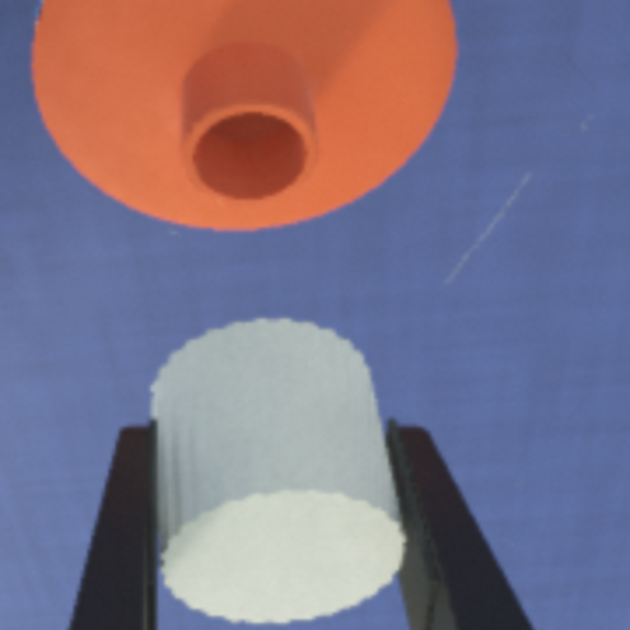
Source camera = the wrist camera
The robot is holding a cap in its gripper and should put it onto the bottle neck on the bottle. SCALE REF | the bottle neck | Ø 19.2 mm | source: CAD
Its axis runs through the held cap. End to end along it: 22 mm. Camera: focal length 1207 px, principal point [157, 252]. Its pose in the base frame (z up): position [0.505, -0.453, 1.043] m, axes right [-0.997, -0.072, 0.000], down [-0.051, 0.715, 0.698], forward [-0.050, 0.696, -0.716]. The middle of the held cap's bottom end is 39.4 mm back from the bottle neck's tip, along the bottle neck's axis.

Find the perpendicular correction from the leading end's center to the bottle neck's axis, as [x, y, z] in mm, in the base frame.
[-0.6, -2.5, 0.0]
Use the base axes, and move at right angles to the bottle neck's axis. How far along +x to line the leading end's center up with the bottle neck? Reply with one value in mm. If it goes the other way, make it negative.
-0.6
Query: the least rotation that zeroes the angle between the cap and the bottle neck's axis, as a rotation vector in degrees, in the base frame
[0, 2, 0]
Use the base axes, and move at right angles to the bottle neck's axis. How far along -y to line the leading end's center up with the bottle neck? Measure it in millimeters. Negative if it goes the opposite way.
2.5
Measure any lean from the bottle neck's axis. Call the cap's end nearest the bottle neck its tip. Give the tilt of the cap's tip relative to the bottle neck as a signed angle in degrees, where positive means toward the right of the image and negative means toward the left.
-2.3°
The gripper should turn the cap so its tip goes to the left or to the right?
So the tip goes to the right.
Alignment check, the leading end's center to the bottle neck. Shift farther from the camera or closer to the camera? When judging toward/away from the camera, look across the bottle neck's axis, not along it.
closer
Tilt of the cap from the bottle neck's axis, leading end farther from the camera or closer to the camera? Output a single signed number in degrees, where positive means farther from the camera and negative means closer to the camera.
-0.3
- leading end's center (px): [260, 392]
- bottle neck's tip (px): [250, 157]
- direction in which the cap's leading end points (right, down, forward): [-0.04, -0.70, 0.72]
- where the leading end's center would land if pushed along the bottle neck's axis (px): [243, 171]
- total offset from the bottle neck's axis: 2.6 mm
